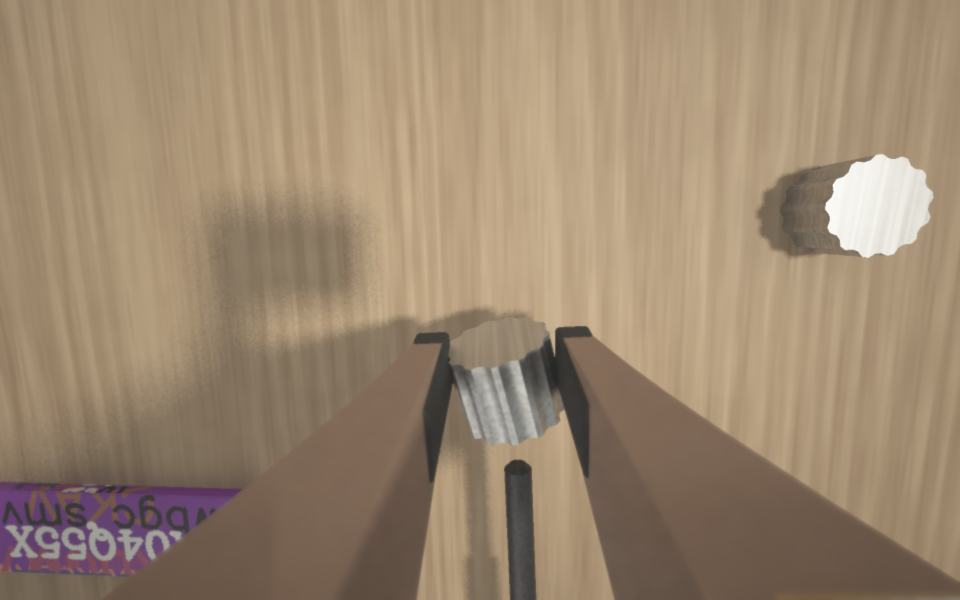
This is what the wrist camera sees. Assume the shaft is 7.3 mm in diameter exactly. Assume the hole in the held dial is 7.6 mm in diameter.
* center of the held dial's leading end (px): (515, 411)
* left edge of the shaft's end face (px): (509, 463)
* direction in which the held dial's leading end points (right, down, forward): [0.25, 0.91, 0.35]
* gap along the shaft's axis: 13.5 mm
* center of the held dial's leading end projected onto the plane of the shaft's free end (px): (517, 460)
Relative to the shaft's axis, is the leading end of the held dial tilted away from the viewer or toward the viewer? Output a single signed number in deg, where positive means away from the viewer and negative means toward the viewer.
13
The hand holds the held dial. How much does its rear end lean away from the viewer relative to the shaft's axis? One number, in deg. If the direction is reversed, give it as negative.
-13
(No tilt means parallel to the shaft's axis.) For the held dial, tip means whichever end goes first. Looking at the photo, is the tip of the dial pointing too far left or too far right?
It's pointing too far right.
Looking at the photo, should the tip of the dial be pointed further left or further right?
It should be pointed further left.
